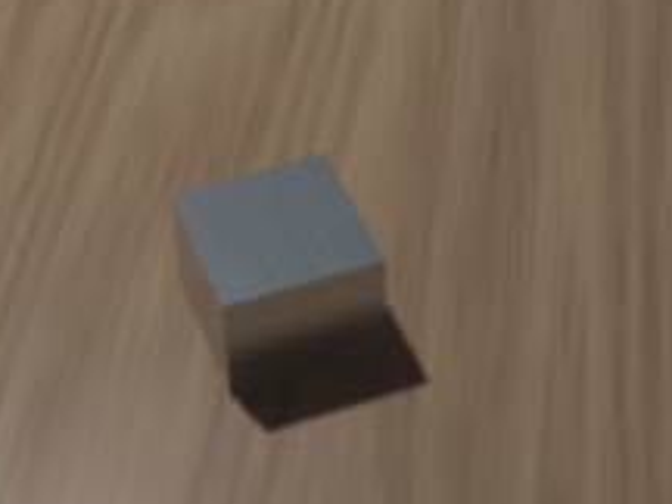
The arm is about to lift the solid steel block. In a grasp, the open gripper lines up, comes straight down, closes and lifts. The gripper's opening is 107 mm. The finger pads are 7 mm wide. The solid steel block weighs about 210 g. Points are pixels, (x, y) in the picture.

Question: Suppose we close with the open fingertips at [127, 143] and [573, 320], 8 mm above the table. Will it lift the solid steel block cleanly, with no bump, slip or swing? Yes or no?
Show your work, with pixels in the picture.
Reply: Way in: clear.
The fingers overlap it by 17 mm from their tips.
They meet a corner or a slope.
That's too steep for friction to hold.
Answer: No
